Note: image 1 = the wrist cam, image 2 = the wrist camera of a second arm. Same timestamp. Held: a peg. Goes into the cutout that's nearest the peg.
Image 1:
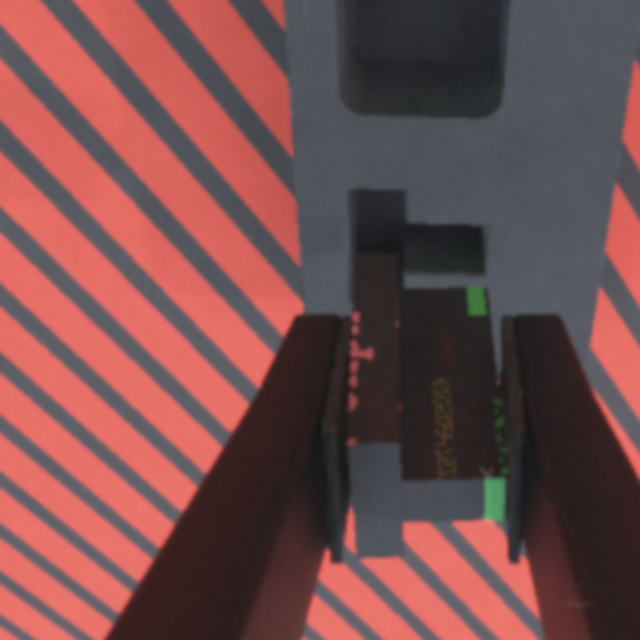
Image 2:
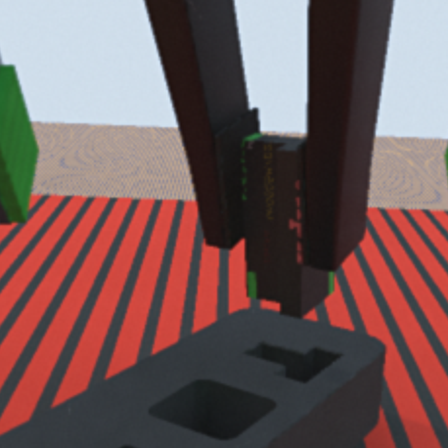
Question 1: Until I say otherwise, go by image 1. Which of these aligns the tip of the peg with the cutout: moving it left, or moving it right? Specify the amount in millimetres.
left, 0.9 mm
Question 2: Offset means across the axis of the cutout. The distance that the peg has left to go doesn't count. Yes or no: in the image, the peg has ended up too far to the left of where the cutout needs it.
No
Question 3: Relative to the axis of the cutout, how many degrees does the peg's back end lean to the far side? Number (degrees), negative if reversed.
-5
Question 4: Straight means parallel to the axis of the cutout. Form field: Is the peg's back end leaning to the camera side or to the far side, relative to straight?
The back end leans 5° to the camera side.
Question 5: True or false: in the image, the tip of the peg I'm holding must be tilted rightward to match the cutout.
True
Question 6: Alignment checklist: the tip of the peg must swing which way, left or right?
right
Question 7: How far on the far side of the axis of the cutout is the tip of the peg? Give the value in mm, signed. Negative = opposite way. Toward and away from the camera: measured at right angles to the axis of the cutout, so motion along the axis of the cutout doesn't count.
-1.9
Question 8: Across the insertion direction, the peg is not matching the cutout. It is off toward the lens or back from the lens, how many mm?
Toward the lens, 1.9 mm.
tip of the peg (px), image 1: (422, 307)
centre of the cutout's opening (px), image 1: (417, 249)
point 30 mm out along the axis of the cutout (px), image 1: (413, 389)
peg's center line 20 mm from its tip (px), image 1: (426, 400)
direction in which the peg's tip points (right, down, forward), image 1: [-0.04, -0.63, 0.77]
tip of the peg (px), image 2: (284, 298)
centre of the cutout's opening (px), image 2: (288, 357)
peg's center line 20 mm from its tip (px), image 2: (283, 217)
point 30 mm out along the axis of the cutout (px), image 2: (295, 239)
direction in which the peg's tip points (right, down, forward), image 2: [0.03, 0.93, 0.37]
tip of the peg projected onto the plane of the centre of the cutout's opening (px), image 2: (281, 358)
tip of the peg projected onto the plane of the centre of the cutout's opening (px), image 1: (424, 239)
